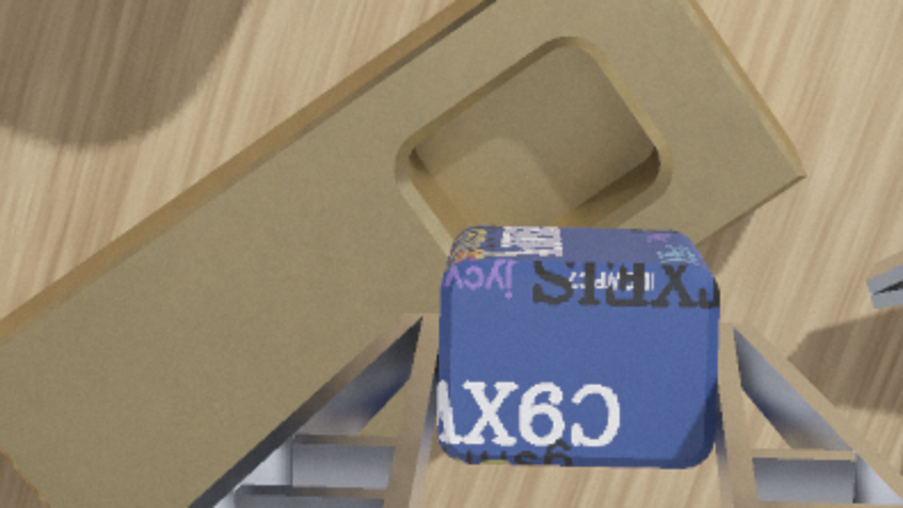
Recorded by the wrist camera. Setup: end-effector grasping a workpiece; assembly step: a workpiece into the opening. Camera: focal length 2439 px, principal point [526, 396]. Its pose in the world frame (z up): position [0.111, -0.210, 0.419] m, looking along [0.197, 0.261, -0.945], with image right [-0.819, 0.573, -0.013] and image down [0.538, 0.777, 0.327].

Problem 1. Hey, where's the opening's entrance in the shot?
[533, 168]

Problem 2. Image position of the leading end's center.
[572, 317]

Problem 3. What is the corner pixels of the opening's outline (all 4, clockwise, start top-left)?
[393, 162], [576, 35], [673, 174], [491, 296]

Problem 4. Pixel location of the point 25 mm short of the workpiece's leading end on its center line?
[577, 361]

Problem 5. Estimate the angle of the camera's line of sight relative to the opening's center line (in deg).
14°

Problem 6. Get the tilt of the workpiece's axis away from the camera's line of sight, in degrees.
8°

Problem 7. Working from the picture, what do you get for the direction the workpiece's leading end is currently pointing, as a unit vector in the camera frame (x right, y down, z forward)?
[0.00, -0.17, 0.99]

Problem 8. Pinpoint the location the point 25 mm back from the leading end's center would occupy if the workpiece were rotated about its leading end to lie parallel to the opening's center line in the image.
[573, 414]

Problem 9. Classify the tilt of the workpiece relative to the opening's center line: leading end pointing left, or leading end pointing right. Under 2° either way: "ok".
ok

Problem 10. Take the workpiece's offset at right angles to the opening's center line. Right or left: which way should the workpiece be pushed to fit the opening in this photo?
It should be pushed to the left.

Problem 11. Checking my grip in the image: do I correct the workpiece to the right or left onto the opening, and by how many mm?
Left, 3.8 mm

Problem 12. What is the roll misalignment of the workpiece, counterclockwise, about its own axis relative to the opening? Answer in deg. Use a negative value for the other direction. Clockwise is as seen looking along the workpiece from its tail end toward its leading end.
-36

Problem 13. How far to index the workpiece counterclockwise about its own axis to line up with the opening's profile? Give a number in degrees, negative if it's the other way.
36

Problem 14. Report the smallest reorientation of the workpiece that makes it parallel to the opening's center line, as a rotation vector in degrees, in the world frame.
[-7, 6, 0]

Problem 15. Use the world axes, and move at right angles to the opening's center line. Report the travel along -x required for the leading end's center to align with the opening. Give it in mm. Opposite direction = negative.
-2.0

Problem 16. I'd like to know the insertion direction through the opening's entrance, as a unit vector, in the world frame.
[0.00, 0.00, -1.00]

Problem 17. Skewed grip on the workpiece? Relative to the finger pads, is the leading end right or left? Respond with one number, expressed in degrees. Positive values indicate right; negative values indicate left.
-1

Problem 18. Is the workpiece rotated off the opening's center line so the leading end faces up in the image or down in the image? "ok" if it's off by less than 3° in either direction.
down

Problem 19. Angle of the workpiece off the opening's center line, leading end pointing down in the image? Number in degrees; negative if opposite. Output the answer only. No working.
9

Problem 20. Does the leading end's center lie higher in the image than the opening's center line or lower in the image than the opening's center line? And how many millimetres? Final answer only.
lower, 1.8 mm
